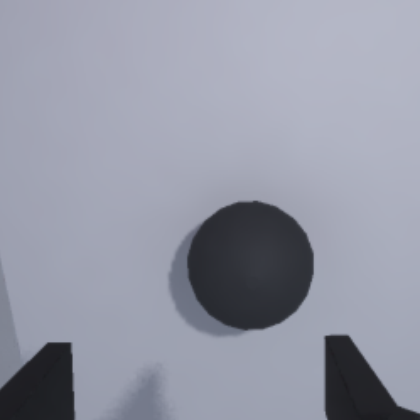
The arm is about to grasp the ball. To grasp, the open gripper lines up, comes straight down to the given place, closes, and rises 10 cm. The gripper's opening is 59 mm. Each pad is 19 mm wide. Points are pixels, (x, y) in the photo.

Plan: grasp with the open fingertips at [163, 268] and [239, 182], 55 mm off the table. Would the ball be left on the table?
Yes
